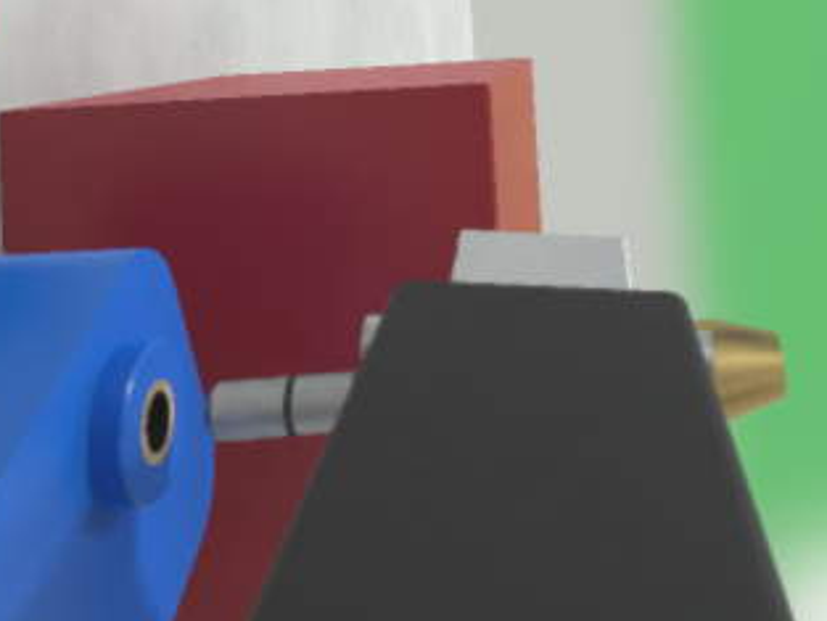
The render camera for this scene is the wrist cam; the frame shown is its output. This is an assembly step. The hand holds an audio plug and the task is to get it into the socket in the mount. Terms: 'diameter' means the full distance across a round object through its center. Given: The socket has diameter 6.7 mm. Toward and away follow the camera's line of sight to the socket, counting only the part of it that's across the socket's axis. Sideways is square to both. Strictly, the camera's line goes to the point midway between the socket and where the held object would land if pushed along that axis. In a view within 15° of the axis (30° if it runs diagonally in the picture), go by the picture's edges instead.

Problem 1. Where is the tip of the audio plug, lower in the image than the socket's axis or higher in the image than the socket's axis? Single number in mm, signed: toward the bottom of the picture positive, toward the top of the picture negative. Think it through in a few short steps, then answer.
Leading end at (211, 412), socket at (157, 421)
Gap along the axis ≈ 6.1 mm
Pushed straight in, it lands at (158, 414)
Its miss has a component of 7.1 px toward the top of the picture
Scale that way ≈ 9.57 px/mm
Offset = 7.1 / 9.57 = 0.7 mm
So: -0.7
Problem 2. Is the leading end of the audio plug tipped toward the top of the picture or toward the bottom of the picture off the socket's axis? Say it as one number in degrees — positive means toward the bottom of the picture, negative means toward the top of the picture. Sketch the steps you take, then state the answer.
Leading end at (211, 412)
50 mm back along its center line: (652, 375)
If it were straight, that would be at (653, 392)
The difference has a component of 17.2 px toward the top of the picture
At about 9.58 px/mm, that's 17.2 / 9.58 = 1.8 mm
Its back end leans asin(1.8 / 50) = 2° that way, so its leading end points toward the bottom of the picture
So: 2
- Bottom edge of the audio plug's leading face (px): (210, 433)
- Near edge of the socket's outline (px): (145, 422)
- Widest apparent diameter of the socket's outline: 64 px
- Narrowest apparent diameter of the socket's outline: 23 px
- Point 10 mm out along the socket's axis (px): (244, 417)
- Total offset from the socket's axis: 0.7 mm
